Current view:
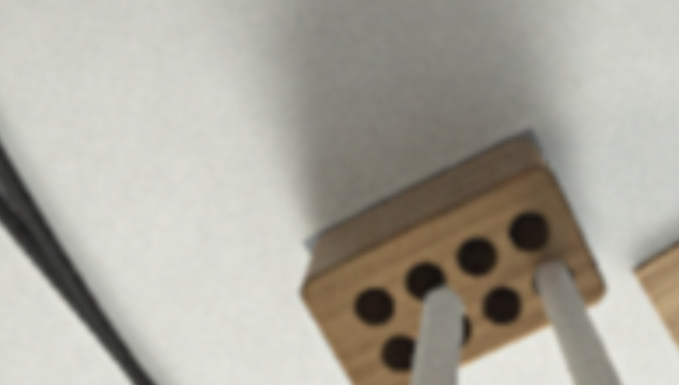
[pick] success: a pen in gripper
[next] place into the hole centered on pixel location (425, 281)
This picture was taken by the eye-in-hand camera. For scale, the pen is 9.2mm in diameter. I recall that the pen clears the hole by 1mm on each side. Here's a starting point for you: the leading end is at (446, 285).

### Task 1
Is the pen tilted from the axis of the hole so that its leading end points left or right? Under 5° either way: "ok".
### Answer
ok

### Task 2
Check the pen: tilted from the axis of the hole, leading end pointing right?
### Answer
yes

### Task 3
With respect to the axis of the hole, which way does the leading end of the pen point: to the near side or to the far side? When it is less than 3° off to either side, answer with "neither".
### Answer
neither

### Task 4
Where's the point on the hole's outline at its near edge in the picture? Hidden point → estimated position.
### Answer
(424, 261)

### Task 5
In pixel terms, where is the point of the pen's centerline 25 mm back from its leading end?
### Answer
(442, 320)

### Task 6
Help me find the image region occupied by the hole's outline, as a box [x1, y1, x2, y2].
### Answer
[404, 261, 447, 302]

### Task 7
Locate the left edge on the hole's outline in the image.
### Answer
(404, 283)

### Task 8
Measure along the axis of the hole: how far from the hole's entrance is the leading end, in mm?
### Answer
Hard to tell from this far: roughly 0 to 26 mm. A closer look would help.

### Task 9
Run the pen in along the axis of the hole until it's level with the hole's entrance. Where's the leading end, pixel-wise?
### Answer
(445, 276)

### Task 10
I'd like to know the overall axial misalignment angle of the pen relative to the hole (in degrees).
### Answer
4
